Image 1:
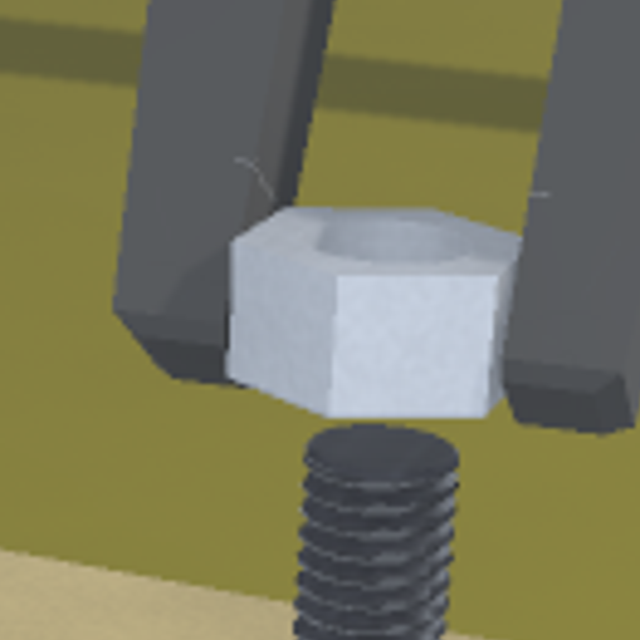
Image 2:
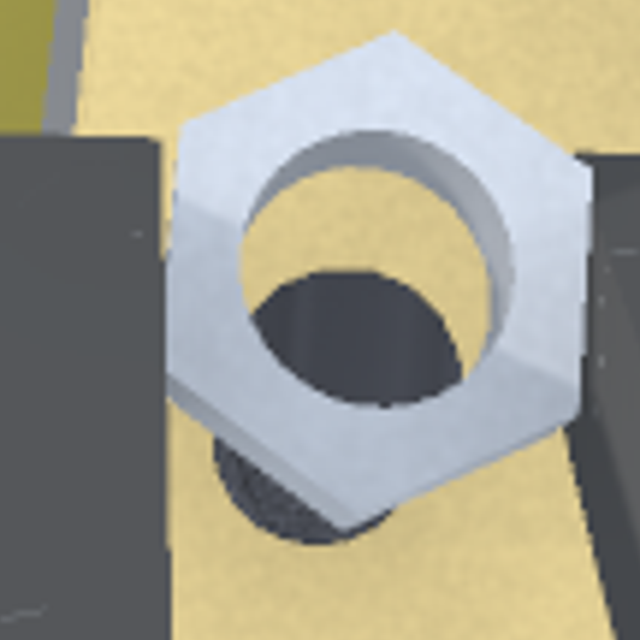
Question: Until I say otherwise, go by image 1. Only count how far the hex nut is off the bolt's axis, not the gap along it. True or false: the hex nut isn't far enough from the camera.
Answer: True

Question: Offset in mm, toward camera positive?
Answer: 2.8 mm

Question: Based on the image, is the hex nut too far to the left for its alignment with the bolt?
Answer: Yes
